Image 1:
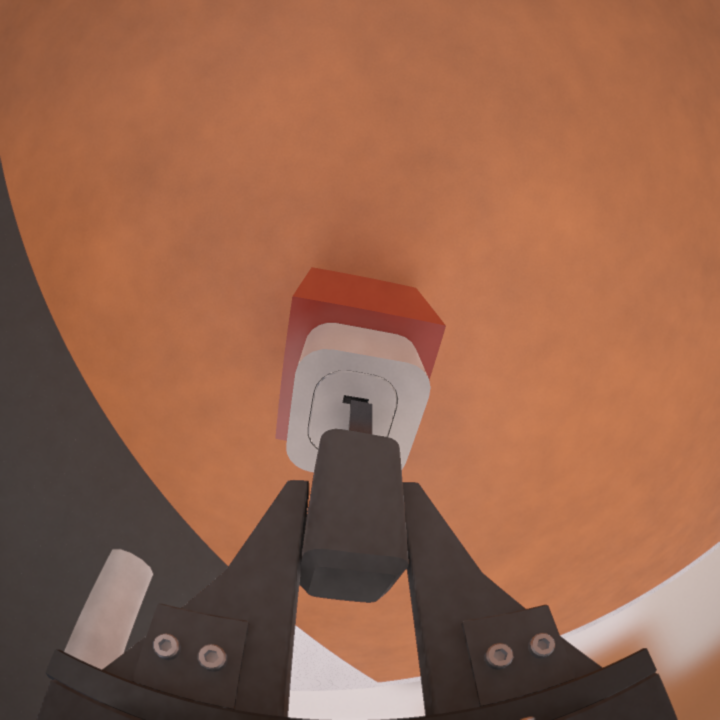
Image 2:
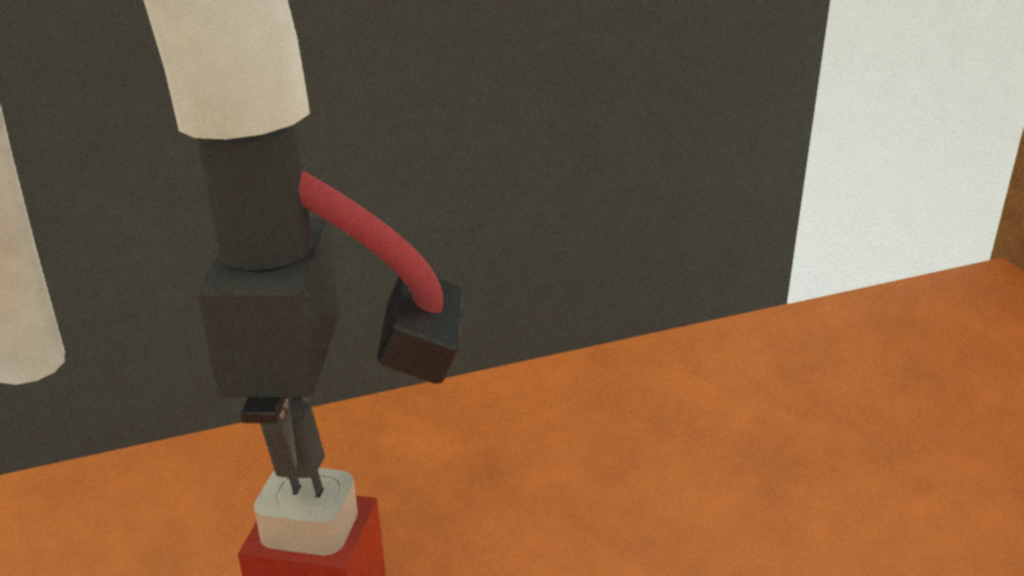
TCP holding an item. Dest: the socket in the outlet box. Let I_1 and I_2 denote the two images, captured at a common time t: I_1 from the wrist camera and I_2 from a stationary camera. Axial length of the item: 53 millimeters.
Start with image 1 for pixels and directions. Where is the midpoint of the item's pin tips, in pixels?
(356, 419)
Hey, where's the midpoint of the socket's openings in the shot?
(351, 418)
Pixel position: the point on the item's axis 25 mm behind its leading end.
(353, 483)
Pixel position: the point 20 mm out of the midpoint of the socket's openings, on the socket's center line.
(351, 460)
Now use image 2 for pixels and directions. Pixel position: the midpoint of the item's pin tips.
(308, 491)
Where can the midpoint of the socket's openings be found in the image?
(308, 491)
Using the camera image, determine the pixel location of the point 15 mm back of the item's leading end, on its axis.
(301, 469)
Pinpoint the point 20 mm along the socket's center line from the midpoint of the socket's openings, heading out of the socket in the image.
(303, 461)
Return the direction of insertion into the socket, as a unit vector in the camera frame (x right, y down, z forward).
[0.02, 0.86, 0.51]
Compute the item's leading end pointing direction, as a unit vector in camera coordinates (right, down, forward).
[0.14, 0.88, 0.46]
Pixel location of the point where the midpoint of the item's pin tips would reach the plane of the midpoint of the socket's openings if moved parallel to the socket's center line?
(308, 493)
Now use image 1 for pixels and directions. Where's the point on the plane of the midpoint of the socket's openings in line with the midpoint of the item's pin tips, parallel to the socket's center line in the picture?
(356, 417)
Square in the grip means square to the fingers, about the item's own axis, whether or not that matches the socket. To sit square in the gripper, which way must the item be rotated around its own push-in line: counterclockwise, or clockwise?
It must be rotated counterclockwise, by 9 degrees.
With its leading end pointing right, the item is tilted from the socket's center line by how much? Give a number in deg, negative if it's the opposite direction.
3
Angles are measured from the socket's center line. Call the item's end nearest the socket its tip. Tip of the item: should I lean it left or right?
Left.
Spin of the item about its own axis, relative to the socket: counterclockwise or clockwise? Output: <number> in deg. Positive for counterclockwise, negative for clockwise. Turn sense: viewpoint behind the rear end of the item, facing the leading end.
0
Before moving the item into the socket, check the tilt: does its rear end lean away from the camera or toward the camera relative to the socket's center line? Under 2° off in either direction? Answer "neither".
away
